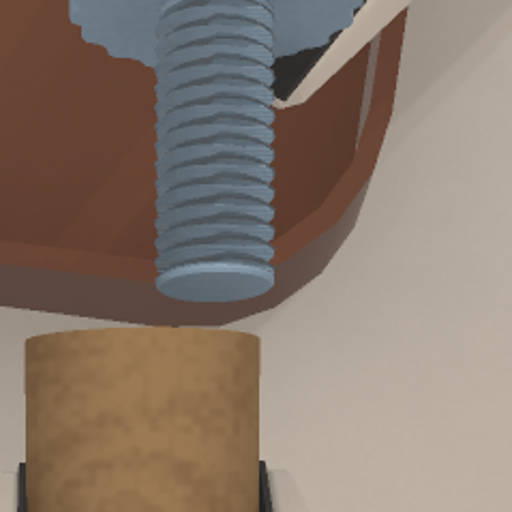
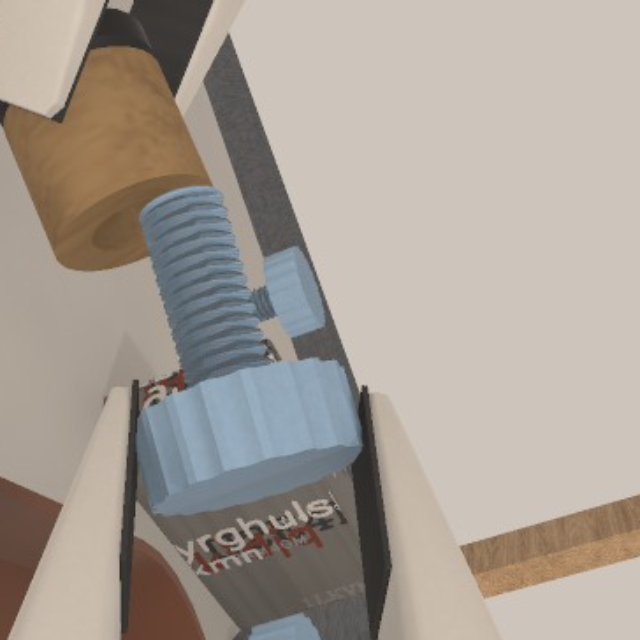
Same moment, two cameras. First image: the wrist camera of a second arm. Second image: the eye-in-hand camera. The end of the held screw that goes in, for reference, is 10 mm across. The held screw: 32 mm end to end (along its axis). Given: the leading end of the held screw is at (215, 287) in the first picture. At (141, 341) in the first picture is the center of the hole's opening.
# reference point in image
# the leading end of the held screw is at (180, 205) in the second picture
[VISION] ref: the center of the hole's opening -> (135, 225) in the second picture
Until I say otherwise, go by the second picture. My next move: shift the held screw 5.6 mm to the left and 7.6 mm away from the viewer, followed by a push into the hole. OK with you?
No. Tilt the held screw's back end 7° to the right, pivoting on its tip. Then make that move, and push it straight in.
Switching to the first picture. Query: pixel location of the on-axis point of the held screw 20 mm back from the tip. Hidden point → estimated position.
(214, 46)
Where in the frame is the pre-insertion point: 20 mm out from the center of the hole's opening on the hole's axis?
(141, 104)
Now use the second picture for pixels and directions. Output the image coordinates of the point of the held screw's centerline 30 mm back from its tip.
(253, 461)
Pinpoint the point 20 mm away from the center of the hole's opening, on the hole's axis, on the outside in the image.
(199, 375)
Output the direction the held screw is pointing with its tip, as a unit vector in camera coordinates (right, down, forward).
[-0.26, -0.95, 0.15]
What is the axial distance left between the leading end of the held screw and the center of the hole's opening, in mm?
3.5 mm
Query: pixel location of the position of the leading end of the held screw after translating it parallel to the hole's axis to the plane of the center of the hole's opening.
(168, 178)
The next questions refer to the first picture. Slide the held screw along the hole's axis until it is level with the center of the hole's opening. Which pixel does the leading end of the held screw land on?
(214, 330)
